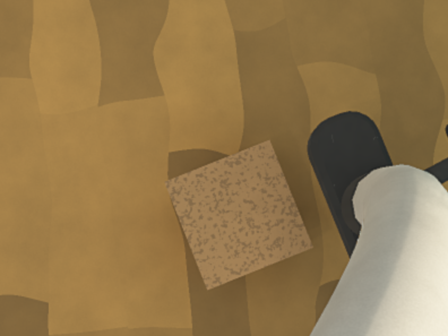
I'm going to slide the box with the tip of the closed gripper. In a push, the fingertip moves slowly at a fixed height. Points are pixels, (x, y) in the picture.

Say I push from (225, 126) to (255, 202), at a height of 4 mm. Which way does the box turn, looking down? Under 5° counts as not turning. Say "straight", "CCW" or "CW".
CW
